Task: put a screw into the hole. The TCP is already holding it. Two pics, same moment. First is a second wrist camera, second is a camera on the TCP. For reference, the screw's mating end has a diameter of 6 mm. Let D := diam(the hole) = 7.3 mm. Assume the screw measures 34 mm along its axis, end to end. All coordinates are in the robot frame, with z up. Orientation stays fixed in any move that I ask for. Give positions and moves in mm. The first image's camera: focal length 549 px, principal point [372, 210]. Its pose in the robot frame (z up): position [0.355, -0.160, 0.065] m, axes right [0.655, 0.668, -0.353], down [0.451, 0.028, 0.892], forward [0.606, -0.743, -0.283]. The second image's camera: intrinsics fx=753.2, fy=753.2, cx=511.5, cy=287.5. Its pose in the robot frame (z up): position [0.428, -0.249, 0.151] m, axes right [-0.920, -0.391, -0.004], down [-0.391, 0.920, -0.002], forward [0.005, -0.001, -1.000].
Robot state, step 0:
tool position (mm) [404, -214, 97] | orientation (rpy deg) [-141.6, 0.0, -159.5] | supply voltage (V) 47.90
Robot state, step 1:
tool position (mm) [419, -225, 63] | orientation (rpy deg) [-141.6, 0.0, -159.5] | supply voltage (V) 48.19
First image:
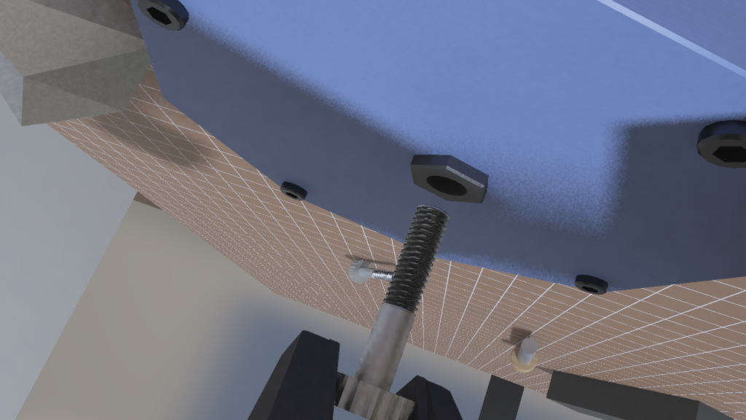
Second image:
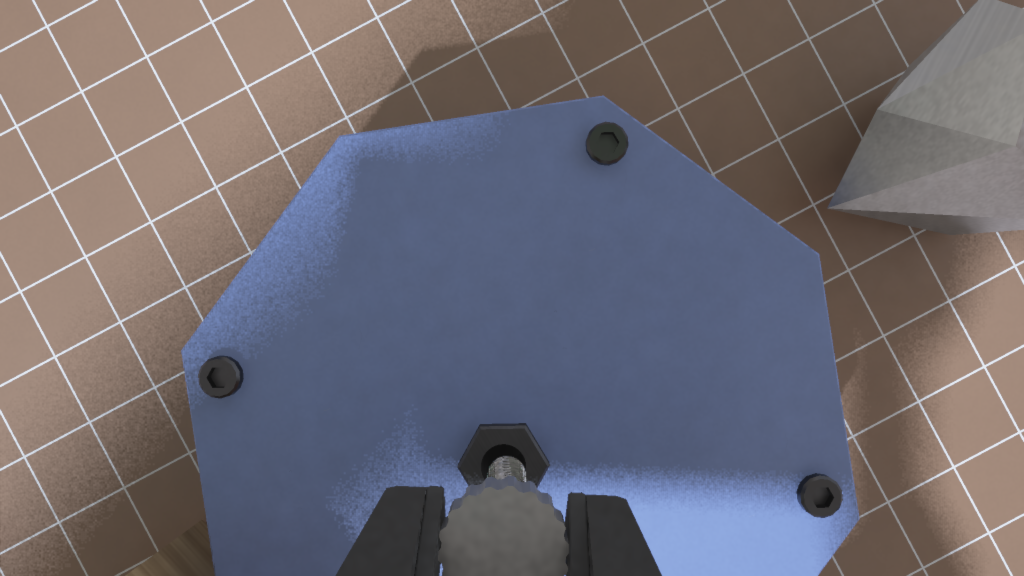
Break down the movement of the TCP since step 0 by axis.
[15, -11, -34]
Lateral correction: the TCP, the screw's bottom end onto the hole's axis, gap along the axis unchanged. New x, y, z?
[420, -225, 63]
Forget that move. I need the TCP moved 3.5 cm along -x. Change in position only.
[-35, 0, 0]
